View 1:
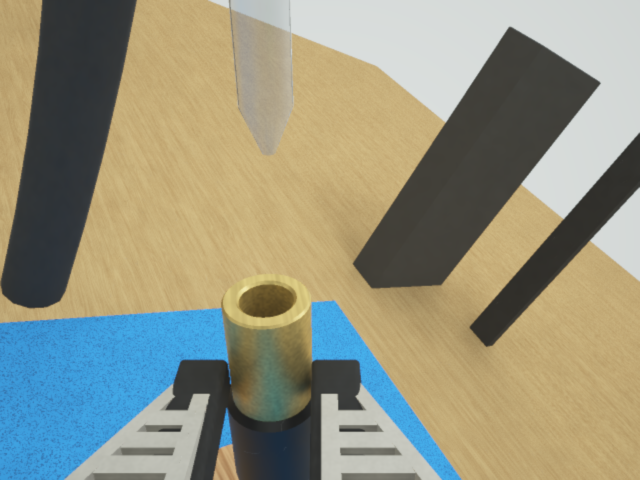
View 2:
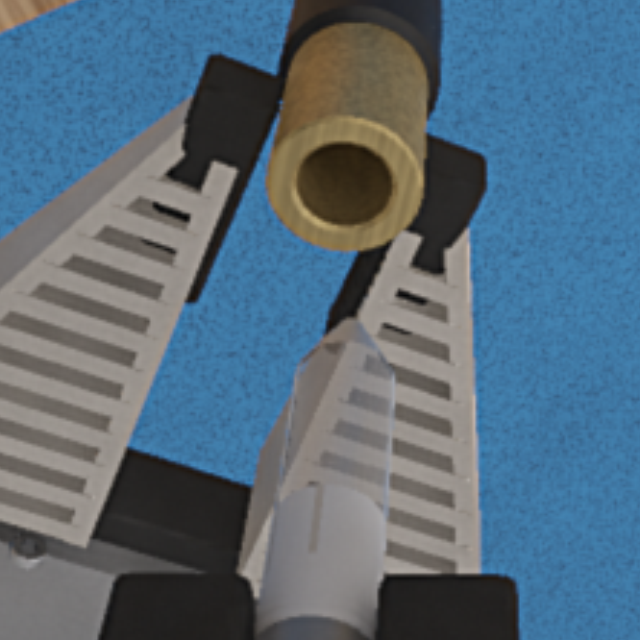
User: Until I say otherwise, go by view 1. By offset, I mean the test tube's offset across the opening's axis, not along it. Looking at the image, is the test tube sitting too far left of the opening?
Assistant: No

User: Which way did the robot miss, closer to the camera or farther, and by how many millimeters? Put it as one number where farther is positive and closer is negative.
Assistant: +2 mm

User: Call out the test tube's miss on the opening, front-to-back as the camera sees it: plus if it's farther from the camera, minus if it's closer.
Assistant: +2 mm
